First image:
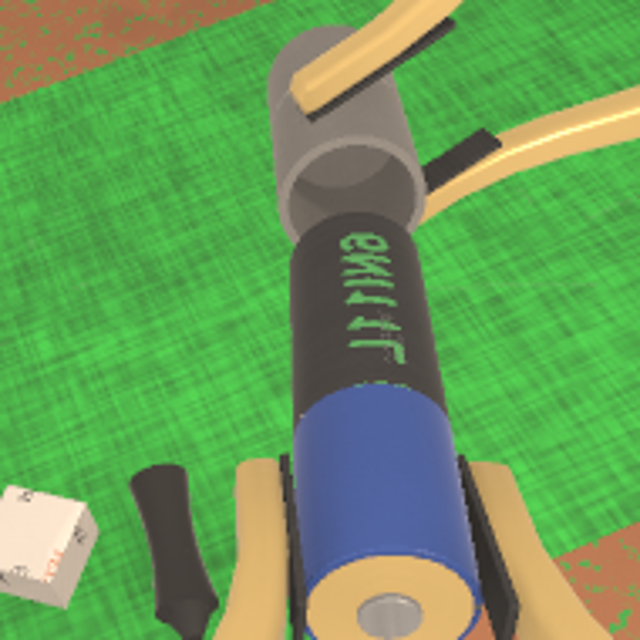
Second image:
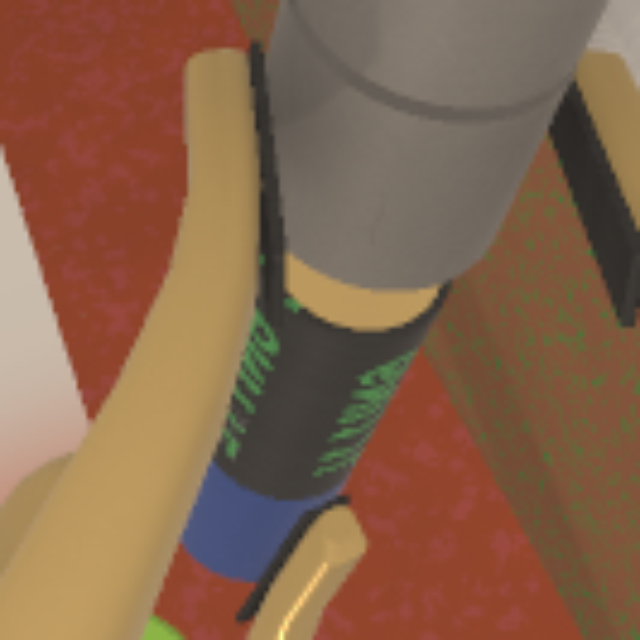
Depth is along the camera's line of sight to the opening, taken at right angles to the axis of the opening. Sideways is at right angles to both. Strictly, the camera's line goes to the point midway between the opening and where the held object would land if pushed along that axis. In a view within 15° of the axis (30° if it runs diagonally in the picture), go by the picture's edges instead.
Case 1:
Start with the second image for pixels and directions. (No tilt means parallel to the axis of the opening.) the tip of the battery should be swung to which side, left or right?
left

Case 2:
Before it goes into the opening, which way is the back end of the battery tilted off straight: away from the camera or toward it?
The back end is tilted 2° away from the camera.

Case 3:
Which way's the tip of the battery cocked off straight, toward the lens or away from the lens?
Toward

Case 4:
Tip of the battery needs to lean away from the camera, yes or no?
Yes

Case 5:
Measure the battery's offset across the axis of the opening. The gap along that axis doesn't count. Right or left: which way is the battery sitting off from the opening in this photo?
right

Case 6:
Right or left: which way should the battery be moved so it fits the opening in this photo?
left

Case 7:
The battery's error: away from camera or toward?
Away from the camera.

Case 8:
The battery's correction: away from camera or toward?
Toward the camera.

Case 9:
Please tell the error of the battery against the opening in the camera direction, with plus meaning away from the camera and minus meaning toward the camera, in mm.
+2.6 mm
